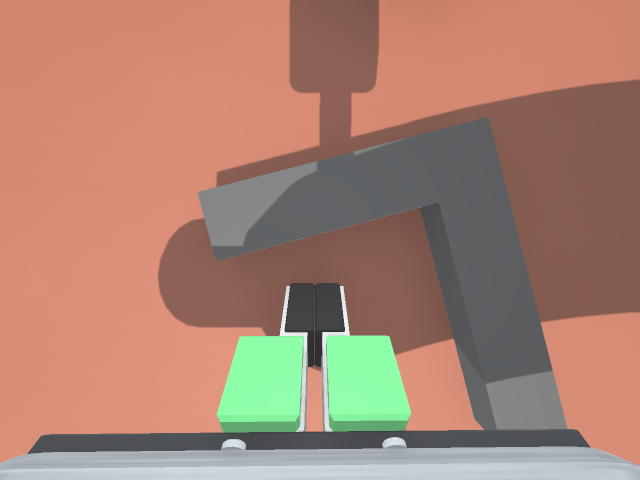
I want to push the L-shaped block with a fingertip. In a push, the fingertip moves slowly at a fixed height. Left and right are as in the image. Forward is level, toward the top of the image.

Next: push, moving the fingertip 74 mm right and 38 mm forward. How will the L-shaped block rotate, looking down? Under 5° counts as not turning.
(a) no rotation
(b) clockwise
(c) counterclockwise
a

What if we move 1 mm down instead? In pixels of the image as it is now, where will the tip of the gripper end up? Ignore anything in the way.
[314, 300]

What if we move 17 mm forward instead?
[314, 262]
